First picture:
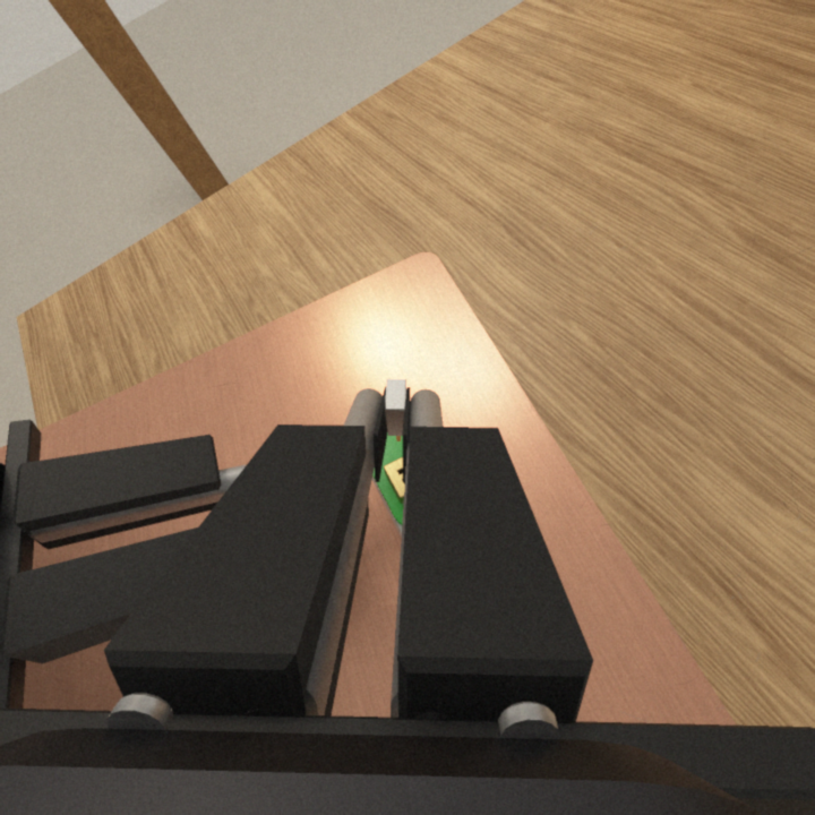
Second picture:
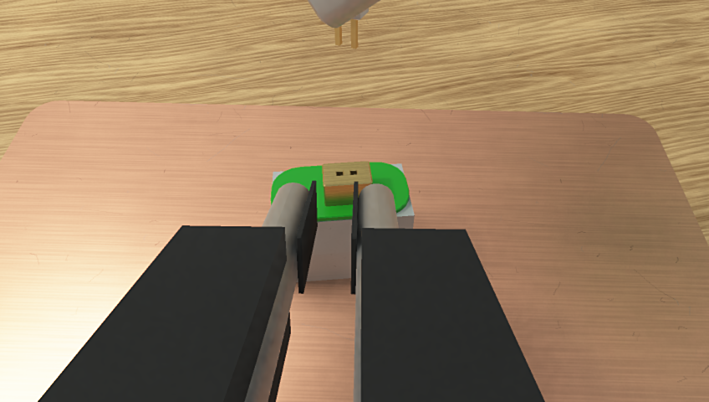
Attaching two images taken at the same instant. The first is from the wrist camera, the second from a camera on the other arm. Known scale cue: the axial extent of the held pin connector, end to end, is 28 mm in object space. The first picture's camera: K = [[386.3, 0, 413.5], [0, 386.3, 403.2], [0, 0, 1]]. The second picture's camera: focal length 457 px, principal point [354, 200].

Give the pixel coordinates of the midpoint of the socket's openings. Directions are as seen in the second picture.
[346, 172]
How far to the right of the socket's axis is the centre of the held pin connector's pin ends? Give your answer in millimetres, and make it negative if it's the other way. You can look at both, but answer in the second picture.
1.1
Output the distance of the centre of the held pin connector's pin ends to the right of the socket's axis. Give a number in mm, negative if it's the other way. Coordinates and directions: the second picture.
1.1
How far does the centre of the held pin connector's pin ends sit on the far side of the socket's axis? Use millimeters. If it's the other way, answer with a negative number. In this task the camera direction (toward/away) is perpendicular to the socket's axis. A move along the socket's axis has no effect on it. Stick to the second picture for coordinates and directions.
-0.6
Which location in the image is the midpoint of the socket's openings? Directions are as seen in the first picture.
[403, 475]
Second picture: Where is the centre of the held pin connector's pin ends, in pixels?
[346, 45]
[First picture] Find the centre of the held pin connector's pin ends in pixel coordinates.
[399, 433]
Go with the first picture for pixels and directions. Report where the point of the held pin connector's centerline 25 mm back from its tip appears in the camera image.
[396, 398]
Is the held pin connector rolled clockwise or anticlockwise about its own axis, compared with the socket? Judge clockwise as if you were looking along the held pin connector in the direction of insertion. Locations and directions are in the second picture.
clockwise
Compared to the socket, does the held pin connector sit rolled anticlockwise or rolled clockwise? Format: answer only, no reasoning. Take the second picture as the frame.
clockwise
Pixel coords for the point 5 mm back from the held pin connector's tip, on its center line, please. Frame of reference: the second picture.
[346, 28]
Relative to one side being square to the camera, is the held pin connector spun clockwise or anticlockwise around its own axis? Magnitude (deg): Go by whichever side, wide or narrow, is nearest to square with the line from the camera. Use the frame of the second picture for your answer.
clockwise, 26.0 deg
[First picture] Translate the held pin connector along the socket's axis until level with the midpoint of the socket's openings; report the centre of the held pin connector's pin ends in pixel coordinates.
[402, 478]
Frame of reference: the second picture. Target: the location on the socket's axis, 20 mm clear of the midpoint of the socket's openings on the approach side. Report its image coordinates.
[345, 126]
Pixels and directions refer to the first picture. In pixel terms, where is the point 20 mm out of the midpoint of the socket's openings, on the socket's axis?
[401, 459]
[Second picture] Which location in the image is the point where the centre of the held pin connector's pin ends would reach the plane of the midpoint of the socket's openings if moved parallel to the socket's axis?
[349, 173]
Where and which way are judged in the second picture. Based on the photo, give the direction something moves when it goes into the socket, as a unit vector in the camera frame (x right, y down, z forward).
[0.01, 0.72, 0.69]
